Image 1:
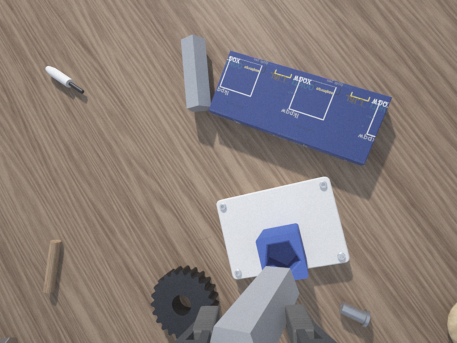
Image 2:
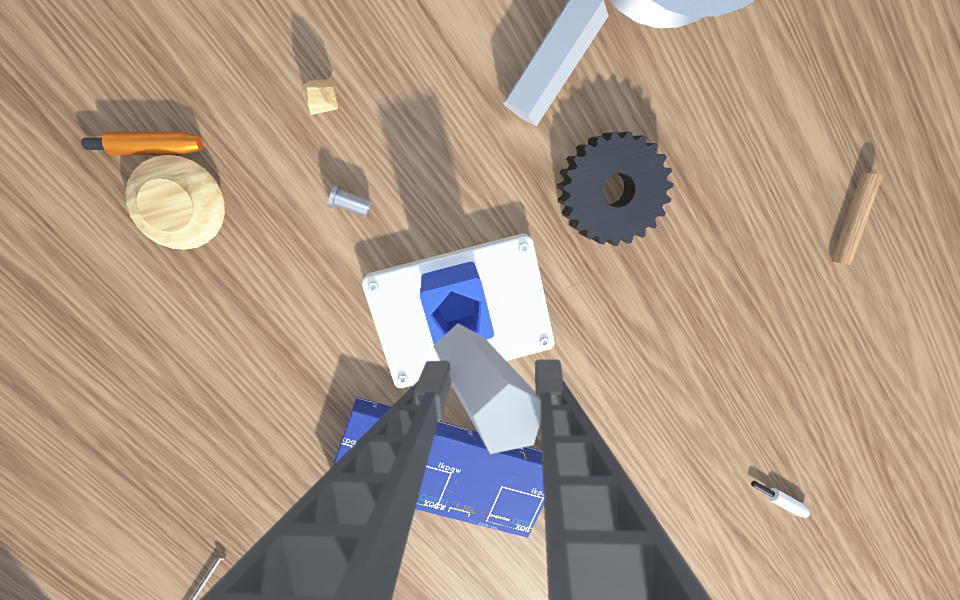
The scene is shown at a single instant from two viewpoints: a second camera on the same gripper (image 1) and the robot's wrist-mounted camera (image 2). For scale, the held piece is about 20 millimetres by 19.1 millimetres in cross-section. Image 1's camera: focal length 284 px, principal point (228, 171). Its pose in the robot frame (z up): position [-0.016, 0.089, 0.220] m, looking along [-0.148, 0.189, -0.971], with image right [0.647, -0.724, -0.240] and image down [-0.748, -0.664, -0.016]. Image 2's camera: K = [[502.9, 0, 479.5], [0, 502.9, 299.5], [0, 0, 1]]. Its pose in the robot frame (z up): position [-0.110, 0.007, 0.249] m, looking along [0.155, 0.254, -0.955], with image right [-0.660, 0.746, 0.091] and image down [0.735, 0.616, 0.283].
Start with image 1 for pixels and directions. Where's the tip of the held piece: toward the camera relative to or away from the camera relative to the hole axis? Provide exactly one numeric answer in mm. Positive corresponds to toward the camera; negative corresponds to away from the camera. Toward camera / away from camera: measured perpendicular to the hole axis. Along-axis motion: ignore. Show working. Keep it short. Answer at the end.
Image 1: tip at (278, 284), hole at (281, 258)
Image 2: tip at (460, 350), hole at (457, 315)
Let g be the gap along the axis, d the offset away from image 1's camera, and s the offset to the right in image 1
s ≈ 1.4 mm
In image 1 it looks 12.5 mm out along the axis: 0.28 g + 0.96 d - 0.01 s = 12.5
In image 2 it looks 12.8 mm out along the axis: 0.32 g - 0.9 d - 0.3 s = 12.8
Solving: g = 42.8 mm, d = 0.5 mm
So: -0.5
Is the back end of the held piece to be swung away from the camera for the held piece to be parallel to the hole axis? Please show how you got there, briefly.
Tip at (278, 284)
30 mm back along its center line: (260, 313)
If it were straight, that would be at (273, 312)
The difference has a component of 5.9 px away from the camera
At about 2.46 px/mm, that's 5.9 / 2.46 = 2.4 mm
Its back end leans asin(2.4 / 30) = 5° that way, so its tip points toward the camera
So: No
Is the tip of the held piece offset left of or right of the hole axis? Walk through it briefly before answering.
Tip at (278, 284), hole at (281, 258)
Gap along the axis ≈ 43.2 mm
Pushed straight in, it lands at (283, 259)
Its miss has a component of 2.2 px right
Scale that way ≈ 1.59 px/mm
Offset = 2.2 / 1.59 = 1.4 mm
So: Right
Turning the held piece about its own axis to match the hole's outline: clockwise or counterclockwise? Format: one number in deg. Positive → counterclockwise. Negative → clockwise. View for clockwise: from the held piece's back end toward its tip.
11
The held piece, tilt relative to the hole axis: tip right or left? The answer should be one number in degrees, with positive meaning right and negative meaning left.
10
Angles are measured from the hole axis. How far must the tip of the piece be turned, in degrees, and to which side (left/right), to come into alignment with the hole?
10 degrees, left
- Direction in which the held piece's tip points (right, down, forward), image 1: [0.41, -0.03, 0.91]
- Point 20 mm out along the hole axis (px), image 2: (460, 330)
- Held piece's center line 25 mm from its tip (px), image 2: (477, 374)
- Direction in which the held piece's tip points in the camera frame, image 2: [-0.27, -0.23, 0.94]
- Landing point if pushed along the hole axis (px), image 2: (455, 314)
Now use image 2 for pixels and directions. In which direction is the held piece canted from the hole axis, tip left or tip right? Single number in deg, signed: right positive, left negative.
-11
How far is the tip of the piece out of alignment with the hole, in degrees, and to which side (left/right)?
11 degrees, left
